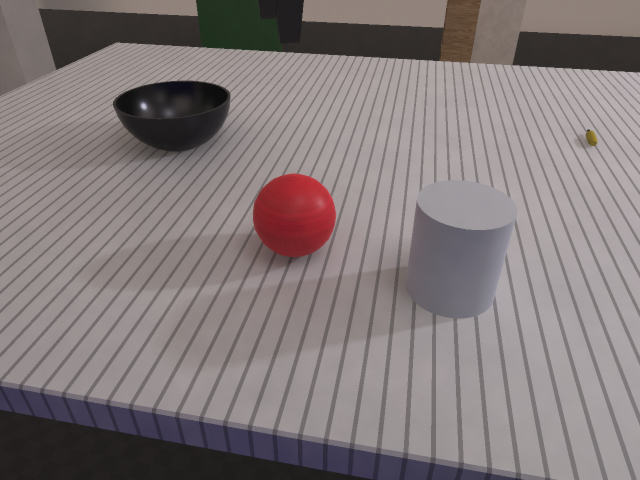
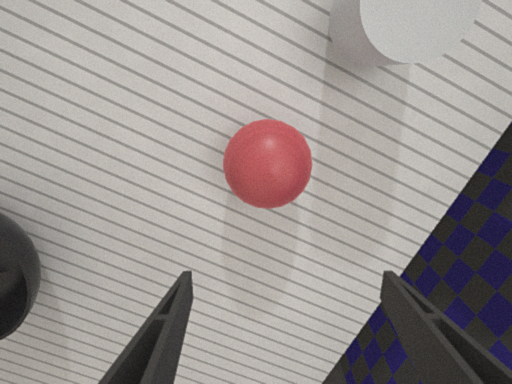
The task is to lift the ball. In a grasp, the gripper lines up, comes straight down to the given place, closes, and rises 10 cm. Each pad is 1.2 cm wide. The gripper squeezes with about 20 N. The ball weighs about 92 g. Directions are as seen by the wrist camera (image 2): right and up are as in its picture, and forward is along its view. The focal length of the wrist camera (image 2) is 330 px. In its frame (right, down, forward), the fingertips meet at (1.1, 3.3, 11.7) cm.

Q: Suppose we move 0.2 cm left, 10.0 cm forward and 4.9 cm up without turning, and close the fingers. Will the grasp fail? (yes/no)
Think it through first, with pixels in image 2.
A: Open fingertips: (218, 167) and (321, 168)
Their height above the table: 6.4 cm
Way in: clear.
The fingers overlap it by 0.2 cm from their tips.
They meet a corner or a slope.
That's too steep for friction to hold.
Answer: yes

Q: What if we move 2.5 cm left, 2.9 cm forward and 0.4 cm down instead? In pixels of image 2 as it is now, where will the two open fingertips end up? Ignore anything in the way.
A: (147, 276) and (299, 276)

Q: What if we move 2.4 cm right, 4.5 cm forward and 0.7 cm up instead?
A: (259, 245) and (396, 244)

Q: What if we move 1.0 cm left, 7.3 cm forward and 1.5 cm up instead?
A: (199, 223) and (316, 222)

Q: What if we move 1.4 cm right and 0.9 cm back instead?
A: (231, 293) and (436, 292)

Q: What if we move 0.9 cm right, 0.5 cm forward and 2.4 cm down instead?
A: (219, 346) and (400, 345)

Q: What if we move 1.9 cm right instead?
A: (245, 284) and (434, 284)

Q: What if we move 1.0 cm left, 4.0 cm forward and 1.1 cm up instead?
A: (187, 238) and (328, 238)
